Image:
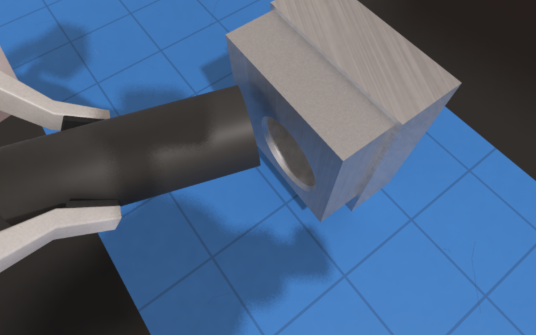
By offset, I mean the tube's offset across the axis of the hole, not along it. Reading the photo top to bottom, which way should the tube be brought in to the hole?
Toward the bottom
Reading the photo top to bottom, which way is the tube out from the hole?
Toward the top
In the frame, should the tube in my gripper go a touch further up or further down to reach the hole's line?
down
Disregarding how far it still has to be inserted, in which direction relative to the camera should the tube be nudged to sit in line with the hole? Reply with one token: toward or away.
away
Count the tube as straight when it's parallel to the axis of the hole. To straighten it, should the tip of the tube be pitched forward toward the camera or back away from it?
The tip should be pitched back away from the camera.
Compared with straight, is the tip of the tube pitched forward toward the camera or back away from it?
The tip is pitched forward toward the camera.
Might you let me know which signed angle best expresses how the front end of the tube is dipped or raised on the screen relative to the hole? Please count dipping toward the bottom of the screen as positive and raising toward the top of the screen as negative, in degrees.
+16°
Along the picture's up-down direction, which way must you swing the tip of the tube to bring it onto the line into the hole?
Upward
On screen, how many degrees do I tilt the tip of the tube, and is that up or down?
16°, up
